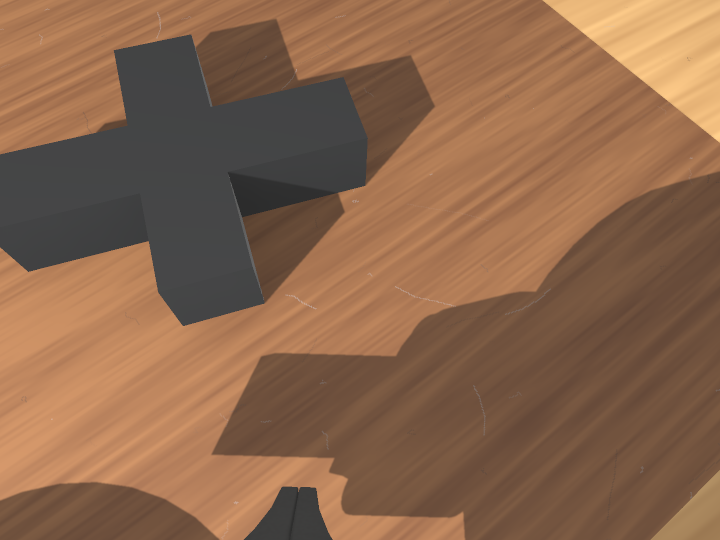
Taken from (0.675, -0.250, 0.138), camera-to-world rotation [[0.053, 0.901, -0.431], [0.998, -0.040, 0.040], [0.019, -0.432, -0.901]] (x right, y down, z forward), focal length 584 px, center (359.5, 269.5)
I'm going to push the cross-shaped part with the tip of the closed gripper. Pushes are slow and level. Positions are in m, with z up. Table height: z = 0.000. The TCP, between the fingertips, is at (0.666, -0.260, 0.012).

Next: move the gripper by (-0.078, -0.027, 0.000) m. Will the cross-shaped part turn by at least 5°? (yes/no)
no
